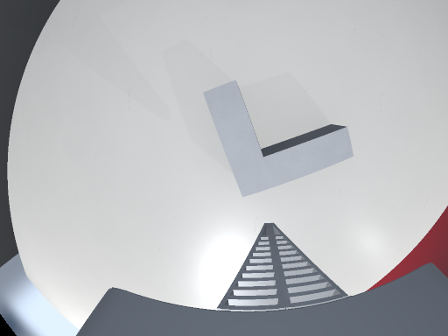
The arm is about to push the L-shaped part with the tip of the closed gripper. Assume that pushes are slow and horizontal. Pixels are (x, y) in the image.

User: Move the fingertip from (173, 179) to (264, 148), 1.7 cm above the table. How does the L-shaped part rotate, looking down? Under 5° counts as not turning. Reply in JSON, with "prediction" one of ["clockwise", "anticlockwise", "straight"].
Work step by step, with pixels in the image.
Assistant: In the image, it goes mostly right.
The center of mass is at (271, 144).
The push's line passes through the center of mass.
Pushing right, through the center of mass, slides it with almost no turn.
Answer: {"prediction": "straight"}
